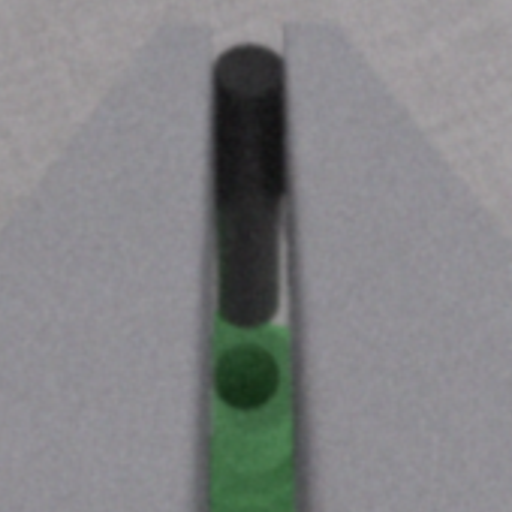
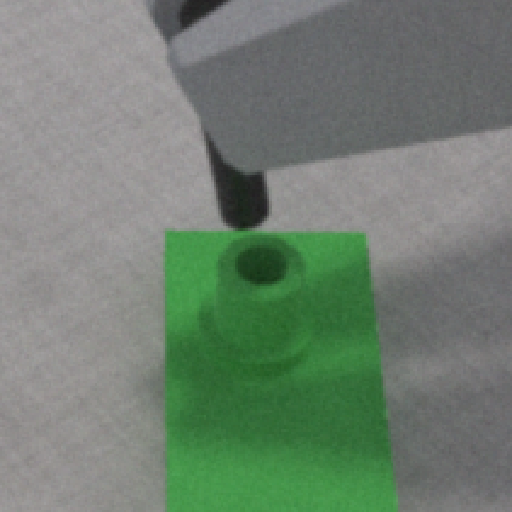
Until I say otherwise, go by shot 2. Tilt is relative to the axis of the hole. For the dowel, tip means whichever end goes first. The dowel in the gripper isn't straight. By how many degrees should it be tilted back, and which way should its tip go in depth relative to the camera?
4°, tip toward the camera
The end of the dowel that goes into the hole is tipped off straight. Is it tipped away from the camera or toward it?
away
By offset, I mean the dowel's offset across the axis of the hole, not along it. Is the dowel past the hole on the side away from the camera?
No
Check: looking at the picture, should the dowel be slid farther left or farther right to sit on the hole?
Farther right
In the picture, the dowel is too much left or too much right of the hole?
Too much left
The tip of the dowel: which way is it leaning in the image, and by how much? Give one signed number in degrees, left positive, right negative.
-11°
